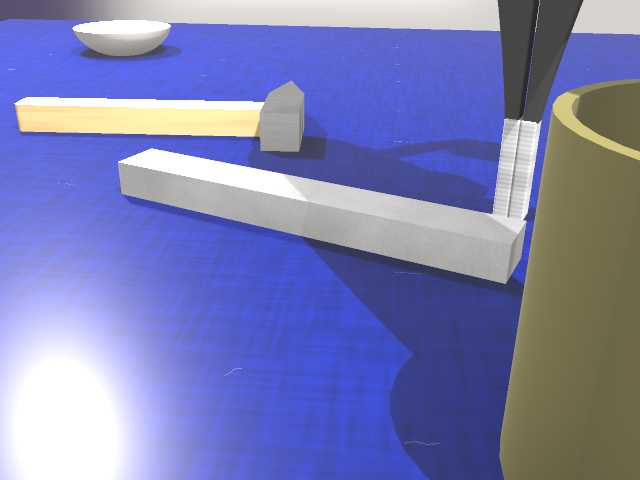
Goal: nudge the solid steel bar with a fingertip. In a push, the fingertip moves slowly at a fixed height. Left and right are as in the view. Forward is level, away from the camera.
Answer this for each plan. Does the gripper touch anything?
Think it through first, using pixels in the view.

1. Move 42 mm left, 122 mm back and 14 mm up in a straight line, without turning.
Path of the gripper's tip: (509, 214) to (472, 354)
Height above the table: 7 mm to 22 mm
After 19 mm, a finger hits the solid steel bar at (489, 228).
Answer: Yes
